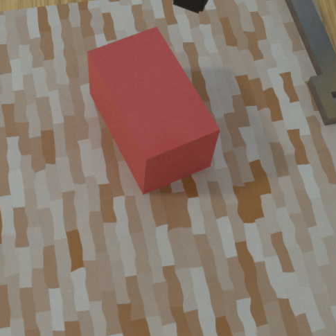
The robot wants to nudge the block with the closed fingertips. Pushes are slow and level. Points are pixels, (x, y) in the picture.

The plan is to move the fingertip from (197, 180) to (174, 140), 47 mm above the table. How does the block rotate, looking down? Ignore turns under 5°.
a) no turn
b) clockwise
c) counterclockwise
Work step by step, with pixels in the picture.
In the picture, it goes mostly up.
The center of mass is at (149, 110). Projected to the push's height, it's at (150, 98).
The push's line passes through the center of mass.
Pushing up, through the center of mass, slides it with almost no turn.
Answer: a
